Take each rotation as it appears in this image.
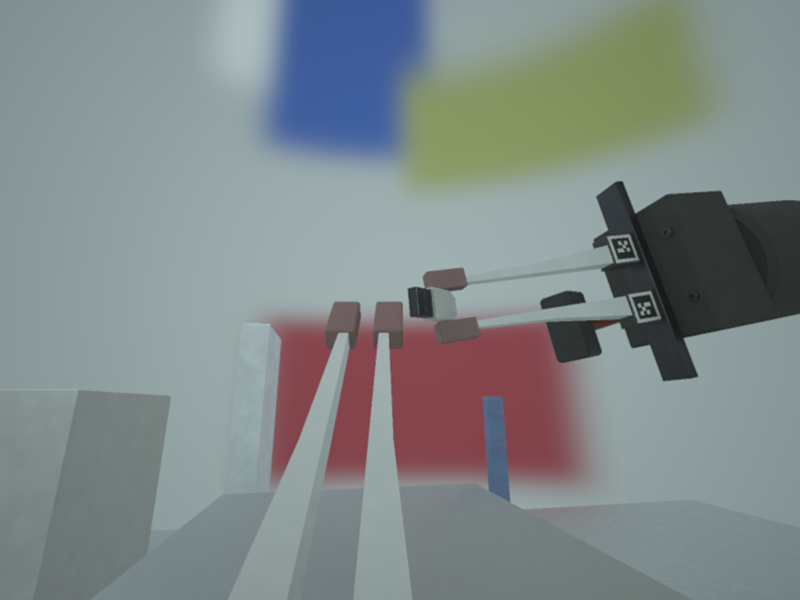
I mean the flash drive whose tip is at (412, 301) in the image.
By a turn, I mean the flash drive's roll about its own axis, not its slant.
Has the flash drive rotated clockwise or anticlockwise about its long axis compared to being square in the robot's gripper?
clockwise

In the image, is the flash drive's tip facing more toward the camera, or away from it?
toward

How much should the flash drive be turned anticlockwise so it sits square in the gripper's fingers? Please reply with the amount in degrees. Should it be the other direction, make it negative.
8
